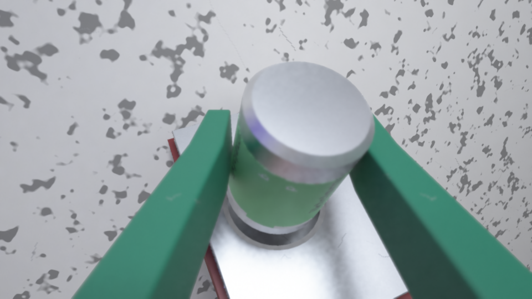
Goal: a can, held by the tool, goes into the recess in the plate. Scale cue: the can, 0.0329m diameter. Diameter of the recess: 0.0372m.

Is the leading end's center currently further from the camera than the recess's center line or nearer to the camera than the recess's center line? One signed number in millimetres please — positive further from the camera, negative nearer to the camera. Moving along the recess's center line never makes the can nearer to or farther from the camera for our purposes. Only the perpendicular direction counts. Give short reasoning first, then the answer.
Leading end at x=273, y=190, recess at x=274, y=198
Gap along the axis ≈ 15.9 mm
Pushed straight in, it lands at x=268, y=208
Its miss has a component of 11.5 px nearer to the camera
Scale that way ≈ 2.34 px/mm
Offset = 11.5 / 2.34 = 4.9 mm
Answer: -4.9
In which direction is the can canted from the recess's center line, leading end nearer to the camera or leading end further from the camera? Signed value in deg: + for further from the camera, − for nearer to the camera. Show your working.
If it were straight, the can would be seen about 27° from end-on
It's seen about 29° from end-on
Its back end leans 29 - 27 = 2° further from the camera, so its leading end points nearer to the camera
Answer: -2
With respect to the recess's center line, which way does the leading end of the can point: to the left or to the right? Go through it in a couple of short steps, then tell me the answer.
Leading end at x=273, y=190
30 mm back along its center line: x=295, y=140
If it were straight, that would be at x=284, y=140
The difference has a component of 11.1 px to the right
At about 3.68 px/mm, that's 11.1 / 3.68 = 3.0 mm
Its back end leans asin(3.0 / 30) = 6° that way, so its leading end points to the left
Answer: Left
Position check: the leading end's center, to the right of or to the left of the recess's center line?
Left
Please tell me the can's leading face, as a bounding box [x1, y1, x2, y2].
[231, 155, 312, 230]
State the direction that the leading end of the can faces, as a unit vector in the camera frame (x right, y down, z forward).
[-0.19, 0.55, 0.82]
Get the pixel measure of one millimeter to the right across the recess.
2.5
